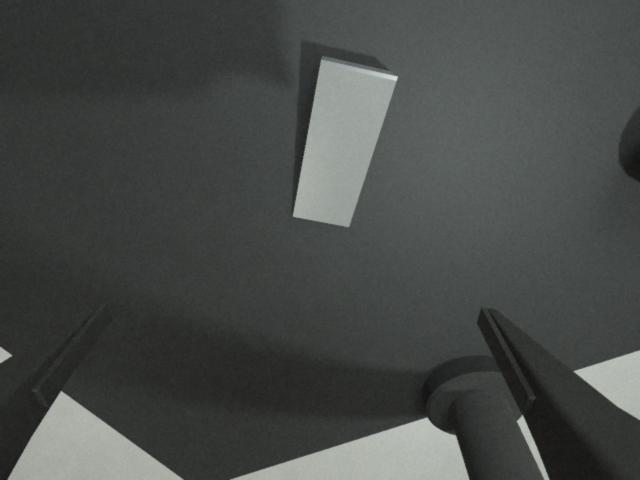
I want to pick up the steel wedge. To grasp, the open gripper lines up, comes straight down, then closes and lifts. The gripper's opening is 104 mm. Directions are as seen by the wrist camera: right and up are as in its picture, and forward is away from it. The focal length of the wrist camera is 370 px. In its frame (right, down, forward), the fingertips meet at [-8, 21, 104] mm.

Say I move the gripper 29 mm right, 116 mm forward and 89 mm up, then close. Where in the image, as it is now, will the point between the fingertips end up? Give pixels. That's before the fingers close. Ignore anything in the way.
[356, 125]

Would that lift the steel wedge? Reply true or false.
true

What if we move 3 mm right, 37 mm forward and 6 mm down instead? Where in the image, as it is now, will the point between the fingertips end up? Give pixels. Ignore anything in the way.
[307, 310]

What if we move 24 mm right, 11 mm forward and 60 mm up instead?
[373, 111]

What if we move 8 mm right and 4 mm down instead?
[319, 326]
